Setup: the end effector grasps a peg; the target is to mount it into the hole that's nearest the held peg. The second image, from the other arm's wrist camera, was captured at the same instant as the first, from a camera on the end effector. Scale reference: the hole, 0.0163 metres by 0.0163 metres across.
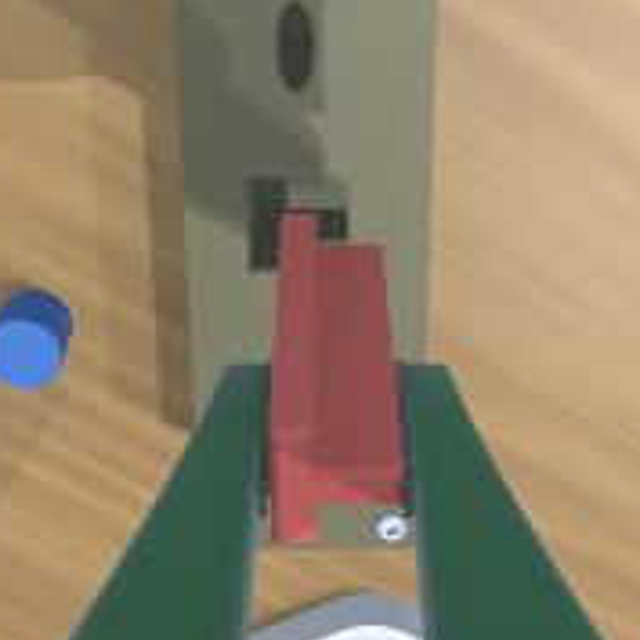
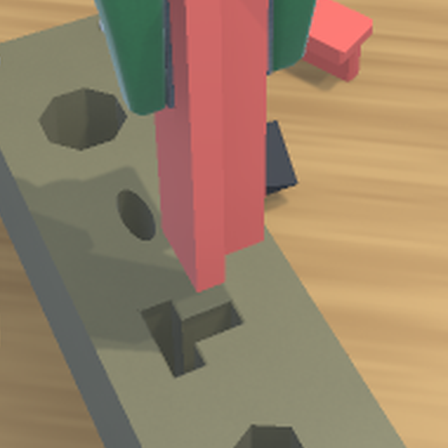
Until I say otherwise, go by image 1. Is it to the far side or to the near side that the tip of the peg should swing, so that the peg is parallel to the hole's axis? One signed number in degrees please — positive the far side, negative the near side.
0.0
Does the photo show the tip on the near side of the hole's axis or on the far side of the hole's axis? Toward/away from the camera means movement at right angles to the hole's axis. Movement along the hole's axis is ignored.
Near side
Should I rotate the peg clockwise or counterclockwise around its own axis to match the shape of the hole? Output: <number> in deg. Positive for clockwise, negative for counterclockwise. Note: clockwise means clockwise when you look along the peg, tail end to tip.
0.0
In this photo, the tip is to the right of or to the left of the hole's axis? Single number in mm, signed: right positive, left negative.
5.6
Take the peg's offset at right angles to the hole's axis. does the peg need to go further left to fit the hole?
yes
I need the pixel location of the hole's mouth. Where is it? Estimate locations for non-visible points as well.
(297, 226)
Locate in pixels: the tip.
(332, 256)
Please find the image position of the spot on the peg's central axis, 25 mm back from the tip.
(333, 326)
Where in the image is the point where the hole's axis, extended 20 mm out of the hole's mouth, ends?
(296, 274)
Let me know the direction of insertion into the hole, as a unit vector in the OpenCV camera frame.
[-0.01, -0.47, 0.88]
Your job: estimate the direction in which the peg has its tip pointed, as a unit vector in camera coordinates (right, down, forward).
[-0.01, -0.47, 0.88]
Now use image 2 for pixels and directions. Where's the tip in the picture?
(219, 249)
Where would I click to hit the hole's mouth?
(197, 326)
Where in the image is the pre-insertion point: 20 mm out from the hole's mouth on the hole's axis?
(194, 259)
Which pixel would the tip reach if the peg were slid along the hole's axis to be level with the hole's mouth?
(220, 308)
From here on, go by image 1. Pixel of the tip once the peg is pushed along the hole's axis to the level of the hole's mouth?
(331, 215)
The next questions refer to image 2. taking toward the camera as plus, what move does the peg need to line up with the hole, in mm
+4.0 mm
